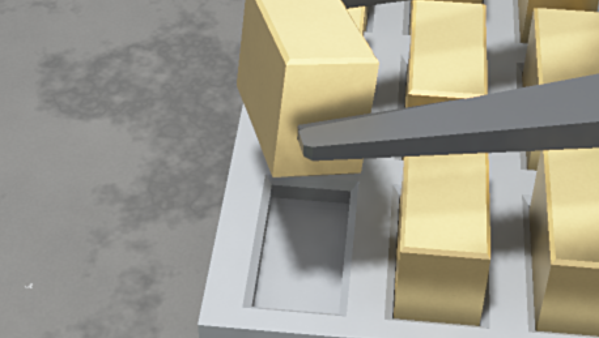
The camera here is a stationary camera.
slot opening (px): (303, 241)
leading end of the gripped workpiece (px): (295, 130)
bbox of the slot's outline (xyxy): [251, 179, 351, 309]
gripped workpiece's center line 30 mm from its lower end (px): (309, 20)
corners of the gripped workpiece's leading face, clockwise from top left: (240, 90), (312, 88), (355, 173), (275, 177)
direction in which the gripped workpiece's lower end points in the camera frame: [-0.12, 0.87, 0.48]
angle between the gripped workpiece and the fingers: 81°
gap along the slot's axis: 35.8 mm
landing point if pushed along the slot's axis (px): (294, 227)
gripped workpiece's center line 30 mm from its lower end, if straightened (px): (295, 35)
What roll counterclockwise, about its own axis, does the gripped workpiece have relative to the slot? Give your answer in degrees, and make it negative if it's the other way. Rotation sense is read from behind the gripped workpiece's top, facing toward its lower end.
+19
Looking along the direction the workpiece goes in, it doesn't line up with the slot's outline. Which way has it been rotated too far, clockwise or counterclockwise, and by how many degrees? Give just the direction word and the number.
counterclockwise 19
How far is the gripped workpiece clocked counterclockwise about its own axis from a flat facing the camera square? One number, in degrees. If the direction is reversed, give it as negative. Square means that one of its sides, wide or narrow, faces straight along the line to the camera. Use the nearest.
+18
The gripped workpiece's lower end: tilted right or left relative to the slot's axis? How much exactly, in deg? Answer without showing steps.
left, 6°
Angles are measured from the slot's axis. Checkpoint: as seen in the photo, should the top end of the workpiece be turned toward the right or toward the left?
left
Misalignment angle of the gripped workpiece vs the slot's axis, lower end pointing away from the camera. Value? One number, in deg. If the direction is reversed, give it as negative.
-12
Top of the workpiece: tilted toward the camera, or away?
Away
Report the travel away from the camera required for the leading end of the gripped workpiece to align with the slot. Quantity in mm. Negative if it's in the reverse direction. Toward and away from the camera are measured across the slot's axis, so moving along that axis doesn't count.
-4.6
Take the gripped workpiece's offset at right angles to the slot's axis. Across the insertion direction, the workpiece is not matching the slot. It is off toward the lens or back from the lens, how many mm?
Back from the lens, 4.6 mm.
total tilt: 14°
